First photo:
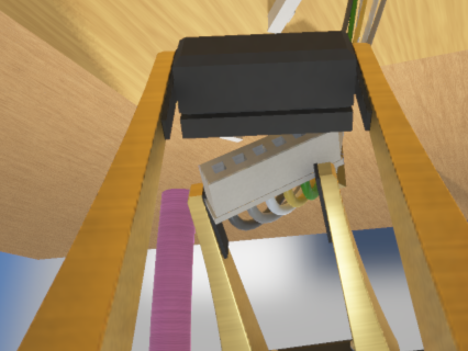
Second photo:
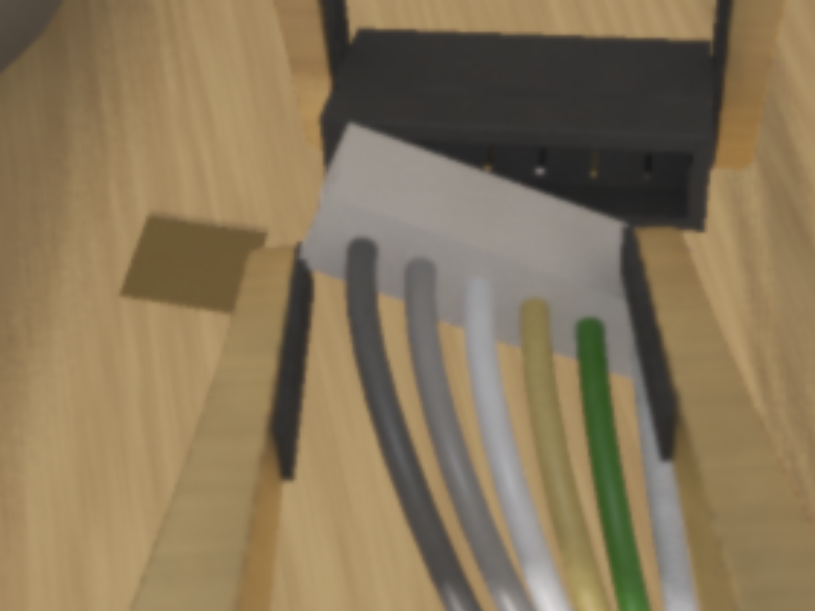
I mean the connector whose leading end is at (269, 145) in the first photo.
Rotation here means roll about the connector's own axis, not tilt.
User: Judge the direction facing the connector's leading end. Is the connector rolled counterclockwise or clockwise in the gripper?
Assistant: counterclockwise
